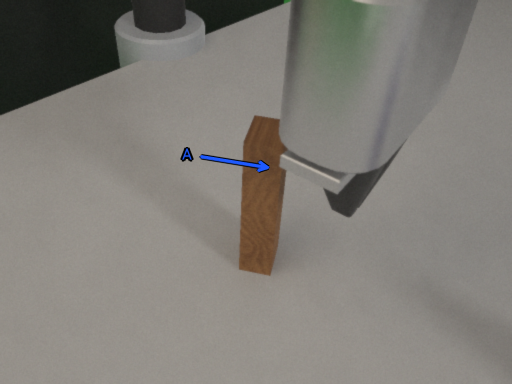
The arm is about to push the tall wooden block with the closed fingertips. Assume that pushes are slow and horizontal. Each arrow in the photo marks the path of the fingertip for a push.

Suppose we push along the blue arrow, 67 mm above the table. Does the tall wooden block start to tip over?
Yes.

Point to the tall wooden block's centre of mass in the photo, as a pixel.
(263, 201)
